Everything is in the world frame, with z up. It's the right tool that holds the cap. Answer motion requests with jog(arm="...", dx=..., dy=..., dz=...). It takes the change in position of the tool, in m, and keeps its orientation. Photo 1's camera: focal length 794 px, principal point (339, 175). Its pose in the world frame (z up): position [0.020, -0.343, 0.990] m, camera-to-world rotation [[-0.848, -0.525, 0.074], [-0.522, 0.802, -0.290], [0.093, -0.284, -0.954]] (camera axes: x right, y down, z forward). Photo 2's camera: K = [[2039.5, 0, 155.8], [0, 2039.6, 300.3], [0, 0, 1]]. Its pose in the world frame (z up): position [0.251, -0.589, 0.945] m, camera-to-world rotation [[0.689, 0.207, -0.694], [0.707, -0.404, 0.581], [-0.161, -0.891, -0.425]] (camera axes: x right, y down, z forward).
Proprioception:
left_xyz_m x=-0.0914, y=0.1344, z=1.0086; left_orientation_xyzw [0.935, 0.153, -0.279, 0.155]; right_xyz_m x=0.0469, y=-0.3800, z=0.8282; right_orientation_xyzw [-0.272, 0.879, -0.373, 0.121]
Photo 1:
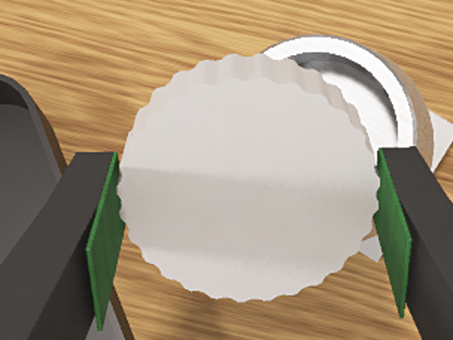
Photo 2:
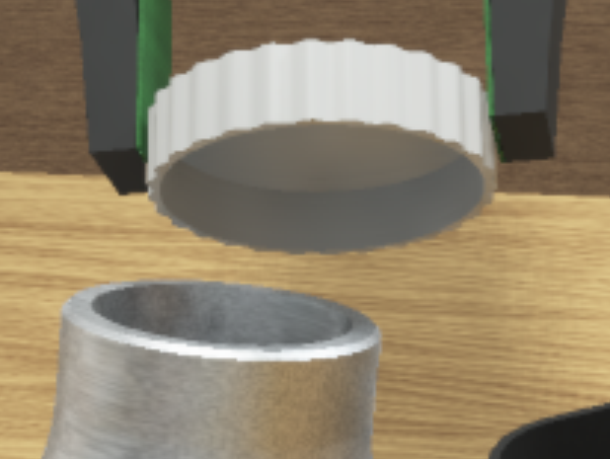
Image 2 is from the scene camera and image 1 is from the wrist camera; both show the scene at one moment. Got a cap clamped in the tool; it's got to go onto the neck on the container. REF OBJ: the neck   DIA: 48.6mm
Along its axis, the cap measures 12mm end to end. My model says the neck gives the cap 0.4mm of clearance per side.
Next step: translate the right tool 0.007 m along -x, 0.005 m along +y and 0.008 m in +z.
jog(arm="right", dx=-0.0070, dy=0.0050, dz=0.0080)
